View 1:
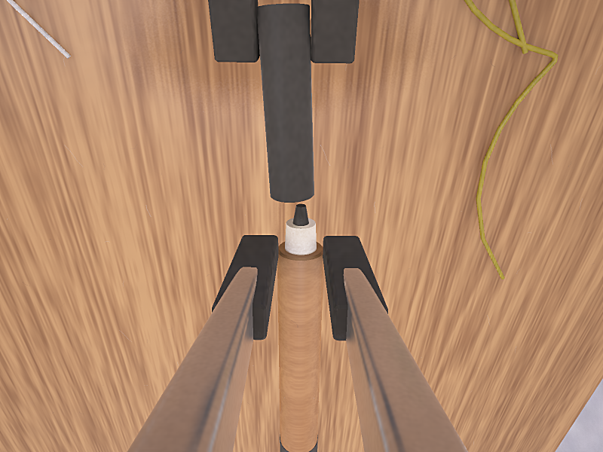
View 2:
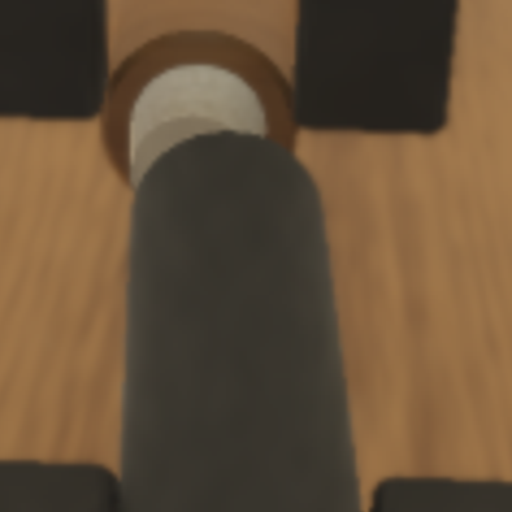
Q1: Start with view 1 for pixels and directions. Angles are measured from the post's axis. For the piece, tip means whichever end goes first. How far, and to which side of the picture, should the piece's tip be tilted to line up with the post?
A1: 3° to the left
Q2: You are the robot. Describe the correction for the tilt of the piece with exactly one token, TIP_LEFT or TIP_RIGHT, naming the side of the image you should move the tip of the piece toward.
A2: TIP_LEFT
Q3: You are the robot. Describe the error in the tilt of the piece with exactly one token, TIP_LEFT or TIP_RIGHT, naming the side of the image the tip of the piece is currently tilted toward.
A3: TIP_RIGHT
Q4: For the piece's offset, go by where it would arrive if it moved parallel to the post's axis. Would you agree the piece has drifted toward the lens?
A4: Yes
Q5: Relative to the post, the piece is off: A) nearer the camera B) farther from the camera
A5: A
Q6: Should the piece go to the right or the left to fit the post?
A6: It should go to the right.
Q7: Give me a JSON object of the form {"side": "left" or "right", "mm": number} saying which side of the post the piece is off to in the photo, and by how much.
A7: {"side": "left", "mm": 2.3}
